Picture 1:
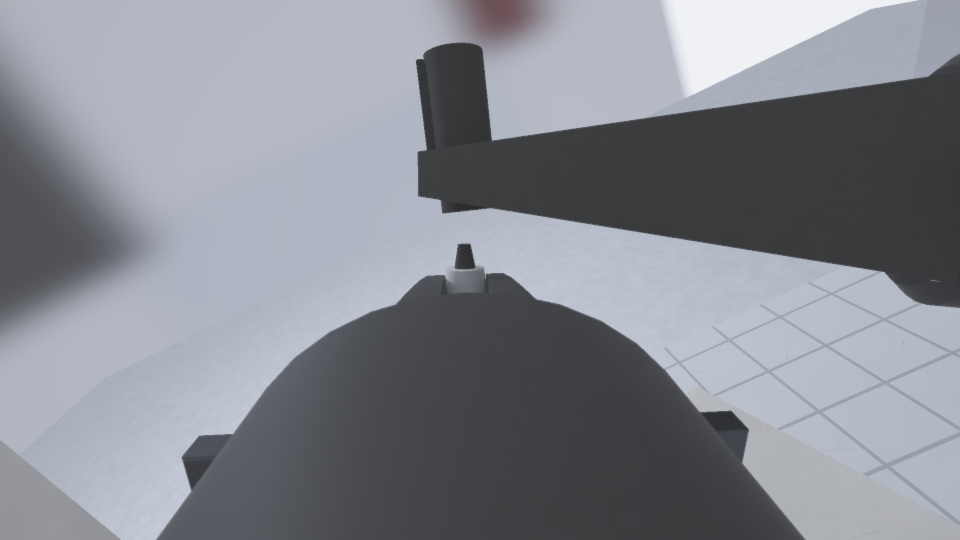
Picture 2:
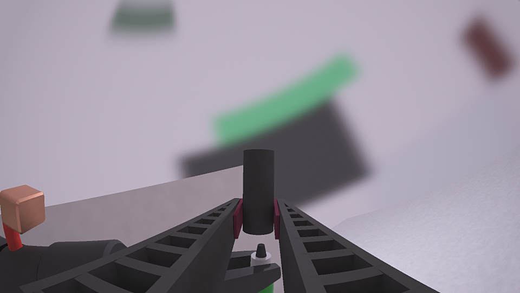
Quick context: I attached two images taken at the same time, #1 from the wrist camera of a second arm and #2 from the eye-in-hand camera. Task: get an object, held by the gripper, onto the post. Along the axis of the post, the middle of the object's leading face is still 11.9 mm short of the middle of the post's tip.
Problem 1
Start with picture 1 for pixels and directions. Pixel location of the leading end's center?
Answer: (470, 210)
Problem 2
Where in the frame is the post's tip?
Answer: (464, 244)
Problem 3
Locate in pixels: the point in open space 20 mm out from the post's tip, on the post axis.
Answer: (462, 186)
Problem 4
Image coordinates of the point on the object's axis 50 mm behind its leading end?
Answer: (453, 56)
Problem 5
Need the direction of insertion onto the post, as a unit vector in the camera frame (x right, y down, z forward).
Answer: [0.03, 0.98, 0.18]
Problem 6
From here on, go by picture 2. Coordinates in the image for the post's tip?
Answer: (261, 244)
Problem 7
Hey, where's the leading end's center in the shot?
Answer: (258, 230)
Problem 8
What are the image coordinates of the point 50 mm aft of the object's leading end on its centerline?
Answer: (258, 152)
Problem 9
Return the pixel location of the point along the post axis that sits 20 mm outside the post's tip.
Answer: (261, 217)
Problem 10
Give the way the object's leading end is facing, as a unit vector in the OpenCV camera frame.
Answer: [-0.01, 0.99, -0.13]
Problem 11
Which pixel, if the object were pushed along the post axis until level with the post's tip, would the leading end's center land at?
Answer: (258, 247)
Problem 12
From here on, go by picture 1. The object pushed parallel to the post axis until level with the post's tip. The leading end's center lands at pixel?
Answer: (471, 245)
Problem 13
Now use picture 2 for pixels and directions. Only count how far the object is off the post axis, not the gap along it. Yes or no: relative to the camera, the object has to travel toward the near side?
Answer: No
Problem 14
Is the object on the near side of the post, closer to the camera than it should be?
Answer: Yes
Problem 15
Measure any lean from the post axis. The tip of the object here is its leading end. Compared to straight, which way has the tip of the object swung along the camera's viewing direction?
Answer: Toward the camera
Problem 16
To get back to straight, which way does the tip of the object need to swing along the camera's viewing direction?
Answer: Away from the camera
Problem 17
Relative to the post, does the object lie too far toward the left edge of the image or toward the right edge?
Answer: It lies too far toward the left edge.
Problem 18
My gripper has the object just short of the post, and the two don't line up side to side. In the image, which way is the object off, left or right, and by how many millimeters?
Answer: Left, 2 mm
